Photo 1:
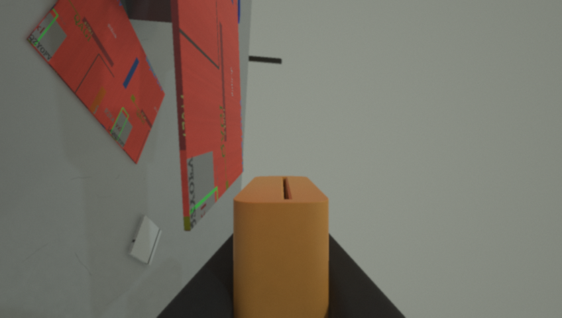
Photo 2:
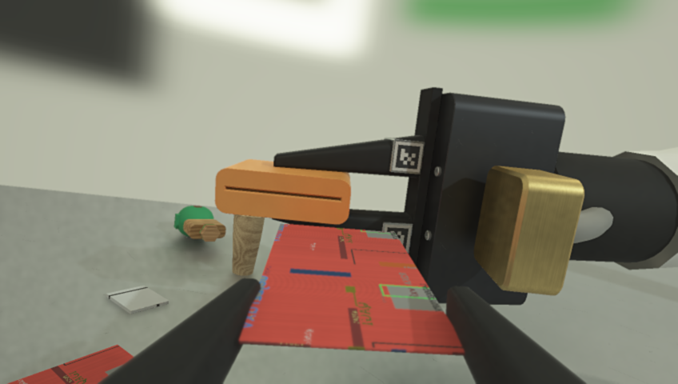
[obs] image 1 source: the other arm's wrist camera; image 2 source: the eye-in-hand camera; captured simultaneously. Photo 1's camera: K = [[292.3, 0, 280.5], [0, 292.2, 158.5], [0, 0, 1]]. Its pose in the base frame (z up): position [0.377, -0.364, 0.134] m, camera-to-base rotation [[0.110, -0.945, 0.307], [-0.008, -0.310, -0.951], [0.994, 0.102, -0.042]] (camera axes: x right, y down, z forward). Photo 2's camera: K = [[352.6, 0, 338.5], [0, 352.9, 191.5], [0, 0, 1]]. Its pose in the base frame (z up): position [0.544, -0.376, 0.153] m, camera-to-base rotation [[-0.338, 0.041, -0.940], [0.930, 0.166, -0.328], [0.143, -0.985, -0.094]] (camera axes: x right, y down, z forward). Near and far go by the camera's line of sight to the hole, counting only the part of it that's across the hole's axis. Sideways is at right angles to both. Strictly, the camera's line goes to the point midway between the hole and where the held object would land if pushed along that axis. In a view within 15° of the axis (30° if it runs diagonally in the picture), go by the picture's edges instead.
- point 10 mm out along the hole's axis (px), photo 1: [285, 153]
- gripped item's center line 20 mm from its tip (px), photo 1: [222, 98]
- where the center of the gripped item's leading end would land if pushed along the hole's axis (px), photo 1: [226, 198]
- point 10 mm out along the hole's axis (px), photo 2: [279, 198]
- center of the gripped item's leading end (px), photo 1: [226, 189]
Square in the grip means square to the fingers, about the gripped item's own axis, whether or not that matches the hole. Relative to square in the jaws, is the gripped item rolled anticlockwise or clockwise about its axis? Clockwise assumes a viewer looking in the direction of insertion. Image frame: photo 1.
clockwise
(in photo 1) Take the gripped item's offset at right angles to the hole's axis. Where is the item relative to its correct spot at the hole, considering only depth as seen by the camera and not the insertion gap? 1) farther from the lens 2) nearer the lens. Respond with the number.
2
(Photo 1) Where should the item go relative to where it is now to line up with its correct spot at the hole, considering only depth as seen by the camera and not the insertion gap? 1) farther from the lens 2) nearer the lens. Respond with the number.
1
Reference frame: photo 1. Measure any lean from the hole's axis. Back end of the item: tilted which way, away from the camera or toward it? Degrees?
Toward the camera, 4.1°
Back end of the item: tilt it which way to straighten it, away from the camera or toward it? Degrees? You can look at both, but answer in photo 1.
Away from the camera, 4.1°
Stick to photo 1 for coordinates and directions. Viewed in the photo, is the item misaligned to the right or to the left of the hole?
Left
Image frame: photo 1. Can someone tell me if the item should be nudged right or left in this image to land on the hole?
It should be nudged right.
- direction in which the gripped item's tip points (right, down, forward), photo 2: [-0.05, -0.22, 0.97]
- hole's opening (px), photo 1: [285, 184]
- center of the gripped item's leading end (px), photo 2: [338, 228]
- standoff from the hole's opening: 0.21 cm
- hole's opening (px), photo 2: [282, 194]
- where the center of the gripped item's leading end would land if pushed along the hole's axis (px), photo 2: [338, 227]
